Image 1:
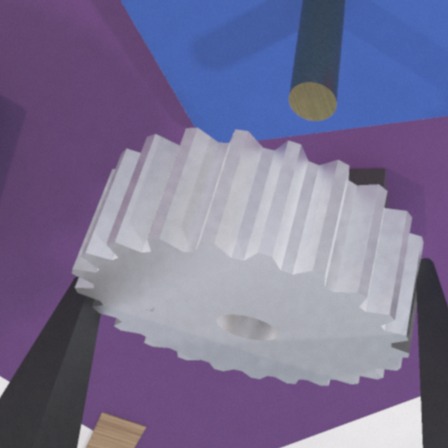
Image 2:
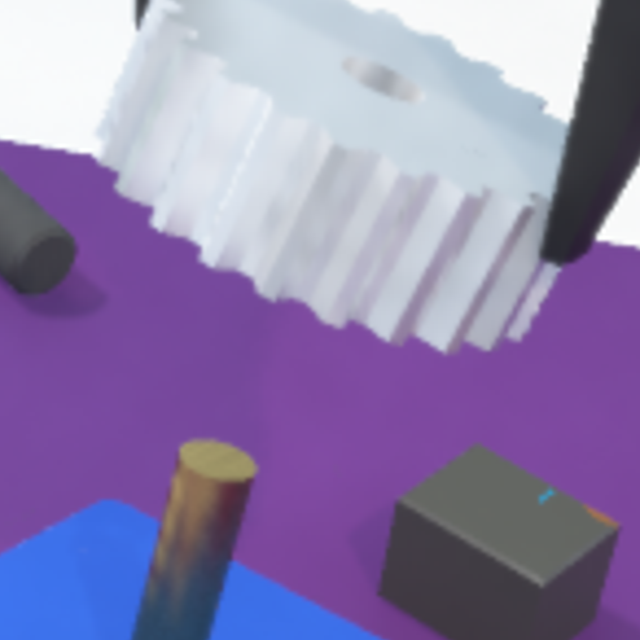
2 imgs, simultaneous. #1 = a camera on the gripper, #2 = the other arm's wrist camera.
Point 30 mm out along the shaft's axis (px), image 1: (298, 229)
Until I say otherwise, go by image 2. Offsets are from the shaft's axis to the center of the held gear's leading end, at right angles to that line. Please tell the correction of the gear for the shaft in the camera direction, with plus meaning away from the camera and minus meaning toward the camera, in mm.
+2.4 mm
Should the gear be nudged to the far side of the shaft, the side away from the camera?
Yes
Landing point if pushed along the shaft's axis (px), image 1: (290, 101)
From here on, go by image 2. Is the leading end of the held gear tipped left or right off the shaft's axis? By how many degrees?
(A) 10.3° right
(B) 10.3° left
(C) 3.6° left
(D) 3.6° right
B
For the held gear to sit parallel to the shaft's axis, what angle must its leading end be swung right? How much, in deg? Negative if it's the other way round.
10.3
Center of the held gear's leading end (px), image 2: (313, 220)
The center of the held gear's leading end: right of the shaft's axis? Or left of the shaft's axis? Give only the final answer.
Right
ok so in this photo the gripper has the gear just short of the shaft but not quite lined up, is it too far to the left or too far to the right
too far to the right
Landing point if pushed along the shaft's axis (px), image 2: (243, 477)
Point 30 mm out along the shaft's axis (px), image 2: (282, 215)
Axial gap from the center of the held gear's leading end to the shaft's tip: 31.2 mm
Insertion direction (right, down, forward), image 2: [-0.16, 0.86, 0.49]
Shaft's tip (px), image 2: (217, 460)
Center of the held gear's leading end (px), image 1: (272, 234)
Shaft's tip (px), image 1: (312, 102)
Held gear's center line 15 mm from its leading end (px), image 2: (376, 93)
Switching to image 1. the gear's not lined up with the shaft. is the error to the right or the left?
to the left
